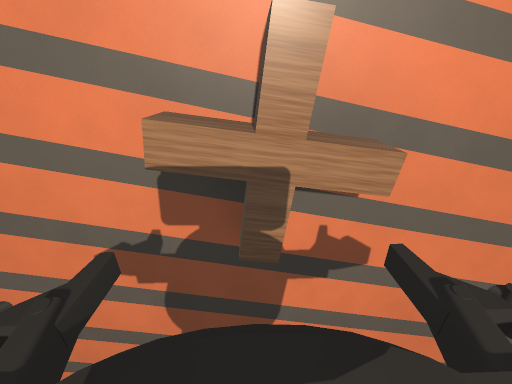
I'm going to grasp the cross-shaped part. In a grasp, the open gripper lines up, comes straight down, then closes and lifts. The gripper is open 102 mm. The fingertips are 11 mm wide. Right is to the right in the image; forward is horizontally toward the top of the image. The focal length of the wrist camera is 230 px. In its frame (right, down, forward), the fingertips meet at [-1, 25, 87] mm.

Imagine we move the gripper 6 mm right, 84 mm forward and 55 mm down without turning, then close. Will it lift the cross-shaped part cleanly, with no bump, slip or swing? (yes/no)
yes
